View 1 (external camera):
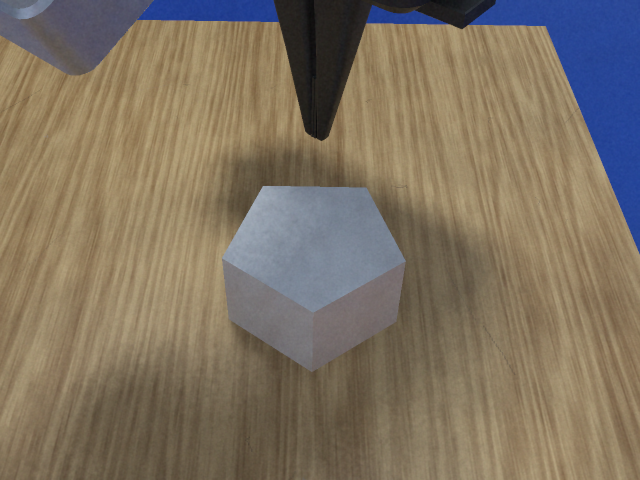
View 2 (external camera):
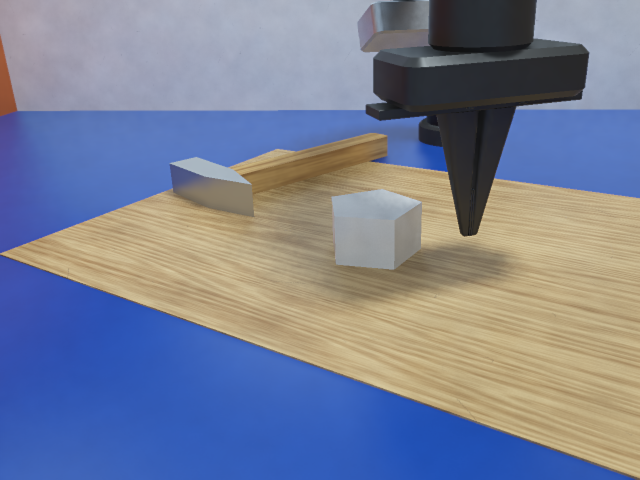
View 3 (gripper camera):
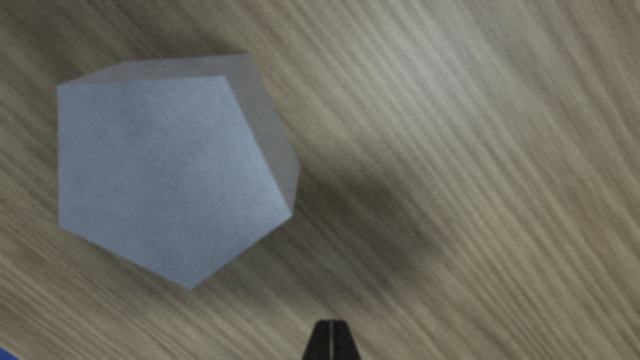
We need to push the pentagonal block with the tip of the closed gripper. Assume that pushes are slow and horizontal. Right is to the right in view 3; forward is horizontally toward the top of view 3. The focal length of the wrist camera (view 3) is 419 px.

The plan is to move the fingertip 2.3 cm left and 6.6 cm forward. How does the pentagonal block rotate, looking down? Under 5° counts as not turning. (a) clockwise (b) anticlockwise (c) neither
b

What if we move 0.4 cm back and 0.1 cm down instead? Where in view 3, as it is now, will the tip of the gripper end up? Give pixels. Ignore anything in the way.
[331, 330]

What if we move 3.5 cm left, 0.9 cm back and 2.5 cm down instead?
[245, 294]
